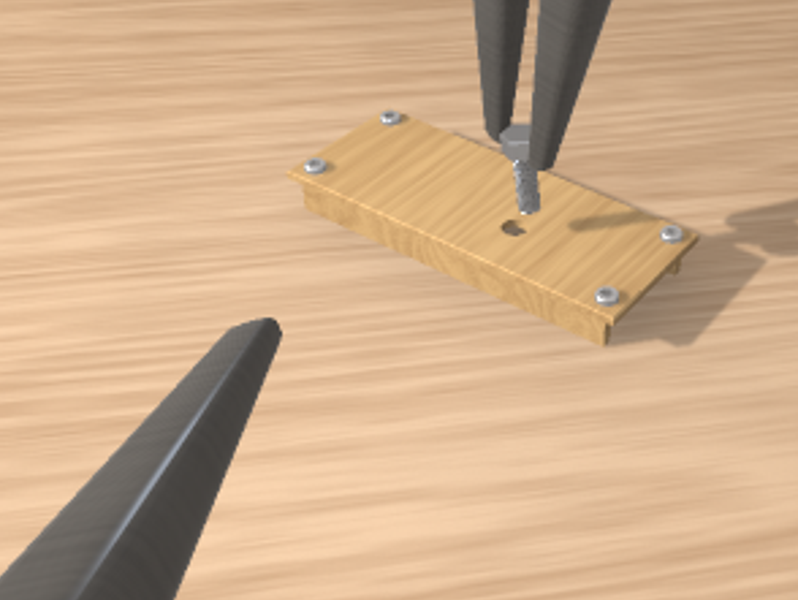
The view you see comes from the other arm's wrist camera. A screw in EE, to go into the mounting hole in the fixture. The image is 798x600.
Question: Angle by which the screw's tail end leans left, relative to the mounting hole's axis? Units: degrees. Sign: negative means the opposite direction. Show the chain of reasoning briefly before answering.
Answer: Tip at [529, 208]
20 mm back along its center line: [522, 143]
If it were straight, that would be at [531, 142]
The difference has a component of 9.0 px left
At about 4.02 px/mm, that's 9.0 / 4.02 = 2.2 mm
Its tail end leans asin(2.2 / 20) = 6° that way, so its tip points right
So: +6
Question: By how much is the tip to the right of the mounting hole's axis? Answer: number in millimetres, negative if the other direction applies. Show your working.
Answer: Tip at [529, 208], mounting hole at [514, 227]
Gap along the axis ≈ 8.0 mm
Pushed straight in, it lands at [529, 232]
Its miss has a component of 14.5 px right
Scale that way ≈ 3.81 px/mm
Offset = 14.5 / 3.81 = 3.8 mm
So: +3.8
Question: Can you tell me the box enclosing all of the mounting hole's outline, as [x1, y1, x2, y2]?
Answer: [500, 219, 528, 235]
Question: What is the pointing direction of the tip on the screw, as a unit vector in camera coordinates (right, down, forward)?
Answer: [0.05, 0.78, 0.62]
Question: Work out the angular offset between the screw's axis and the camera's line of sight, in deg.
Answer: 54
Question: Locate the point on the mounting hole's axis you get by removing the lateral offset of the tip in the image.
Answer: [514, 202]
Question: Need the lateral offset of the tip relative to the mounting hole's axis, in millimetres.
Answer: 4.4
